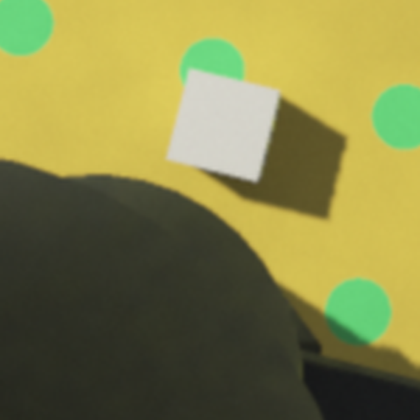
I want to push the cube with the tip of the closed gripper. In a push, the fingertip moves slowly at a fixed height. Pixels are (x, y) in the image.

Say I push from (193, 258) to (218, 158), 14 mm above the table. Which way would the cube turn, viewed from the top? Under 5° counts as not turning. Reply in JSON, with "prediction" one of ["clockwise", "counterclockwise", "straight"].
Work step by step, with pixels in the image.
In the image, it goes mostly up.
The center of mass is at (227, 125).
The push's line passes through the center of mass.
Pushing up, through the center of mass, slides it with almost no turn.
Answer: {"prediction": "straight"}
